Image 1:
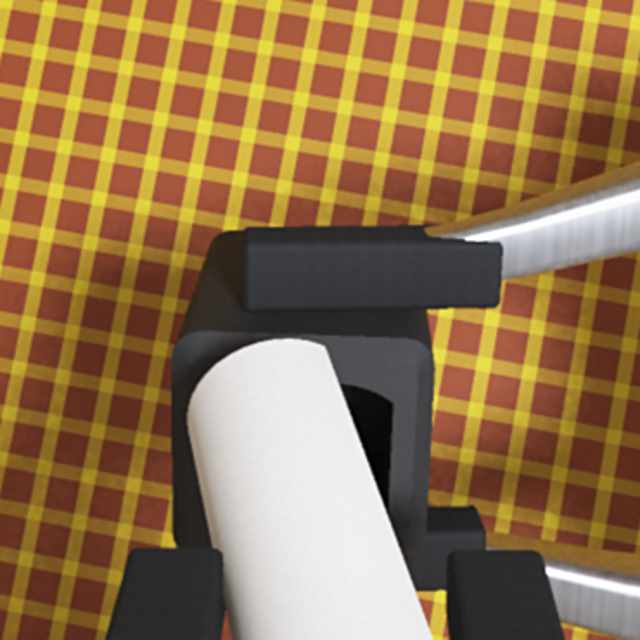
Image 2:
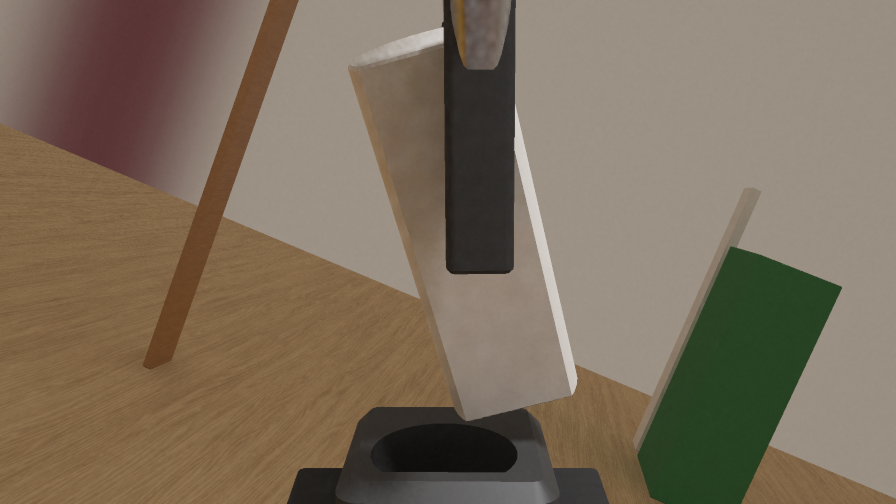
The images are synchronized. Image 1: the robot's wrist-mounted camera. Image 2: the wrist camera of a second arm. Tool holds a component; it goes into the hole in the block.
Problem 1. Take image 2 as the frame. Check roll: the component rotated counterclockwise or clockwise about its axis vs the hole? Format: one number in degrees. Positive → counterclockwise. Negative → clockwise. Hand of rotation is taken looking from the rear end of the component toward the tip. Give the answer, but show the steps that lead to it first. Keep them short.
Across its tip, its midline runs from [456, 403] to [573, 374]
Matched to the hole, that would run from [456, 402] to [573, 375]
So it's rolled about 2° counterclockwise
Final answer: +2

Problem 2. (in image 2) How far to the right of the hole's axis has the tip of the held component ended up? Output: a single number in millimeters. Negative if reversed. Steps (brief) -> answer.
Tip at [514, 389], hole at [444, 451]
Gap along the axis ≈ 7.3 mm
Pushed straight in, it lands at [514, 432]
Its miss has a component of 69.6 px right
Scale that way ≈ 6.43 px/mm
Offset = 69.6 / 6.43 = 10.8 mm
Final answer: +10.8

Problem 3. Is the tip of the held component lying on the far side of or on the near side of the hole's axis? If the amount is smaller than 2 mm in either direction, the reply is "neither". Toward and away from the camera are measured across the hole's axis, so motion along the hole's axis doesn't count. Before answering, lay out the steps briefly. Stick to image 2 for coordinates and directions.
Image 2: tip at [514, 389], hole at [444, 451]
Image 1: tip at [273, 407], hole at [335, 466]
Let g be the gap along the axis, d the offset away from image 2's camera, and s the offset to the right in image 2
s ≈ 10.8 mm
In image 2 it looks 9.6 mm out along the axis: 0.91 g + 0.41 d - 0.02 s = 9.6
In image 1 it looks -7.4 mm across the axis (right is positive): -1.0 d + 0.04 s = -7.4
Solving: g = 7.3 mm, d = 7.8 mm
Final answer: Far side

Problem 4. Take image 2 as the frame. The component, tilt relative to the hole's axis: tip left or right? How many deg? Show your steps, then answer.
Tip at [514, 389]
50 mm back along its center line: [432, 84]
If it were straight, that would be at [520, 66]
The difference has a component of 86.9 px left
At about 7.14 px/mm, that's 86.9 / 7.14 = 12.2 mm
Its rear end leans asin(12.2 / 50) = 14° that way, so its tip points right
Final answer: 14° right

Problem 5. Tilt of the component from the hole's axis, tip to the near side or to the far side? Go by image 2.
Far side

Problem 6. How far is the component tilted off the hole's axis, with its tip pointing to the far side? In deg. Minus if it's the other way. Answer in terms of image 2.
+16

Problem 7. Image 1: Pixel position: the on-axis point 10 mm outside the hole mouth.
[334, 507]

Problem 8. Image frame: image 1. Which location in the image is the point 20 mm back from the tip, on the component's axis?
[310, 532]

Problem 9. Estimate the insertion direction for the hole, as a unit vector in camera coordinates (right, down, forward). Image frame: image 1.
[0.02, -0.28, 0.96]

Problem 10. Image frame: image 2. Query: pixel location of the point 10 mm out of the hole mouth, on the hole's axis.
[444, 388]

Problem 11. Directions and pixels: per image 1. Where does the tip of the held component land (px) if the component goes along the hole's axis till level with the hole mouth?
[277, 381]

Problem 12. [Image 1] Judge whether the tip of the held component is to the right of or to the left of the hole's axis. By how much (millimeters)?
8.0 mm left

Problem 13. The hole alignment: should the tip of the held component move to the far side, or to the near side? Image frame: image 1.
Far side

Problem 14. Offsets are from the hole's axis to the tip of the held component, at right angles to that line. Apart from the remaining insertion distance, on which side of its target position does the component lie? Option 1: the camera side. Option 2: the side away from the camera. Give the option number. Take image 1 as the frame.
1
